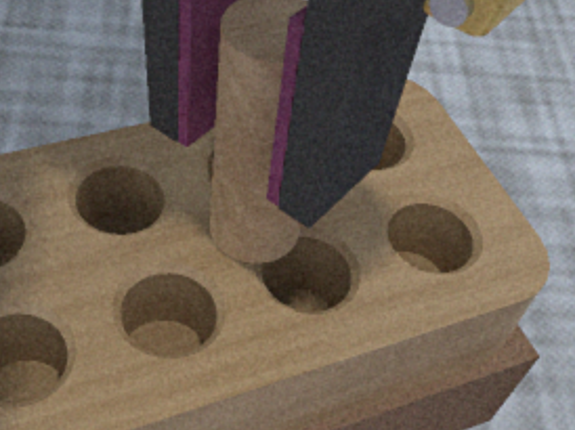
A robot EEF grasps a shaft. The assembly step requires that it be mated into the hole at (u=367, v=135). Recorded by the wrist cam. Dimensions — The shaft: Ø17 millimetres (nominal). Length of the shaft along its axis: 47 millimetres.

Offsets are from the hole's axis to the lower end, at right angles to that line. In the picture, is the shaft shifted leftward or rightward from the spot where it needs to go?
It's shifted leftward.
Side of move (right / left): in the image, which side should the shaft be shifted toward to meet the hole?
Right
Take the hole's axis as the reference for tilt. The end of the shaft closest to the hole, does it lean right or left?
It leans right.
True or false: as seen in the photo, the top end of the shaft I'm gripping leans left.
True
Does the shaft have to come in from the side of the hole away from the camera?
No
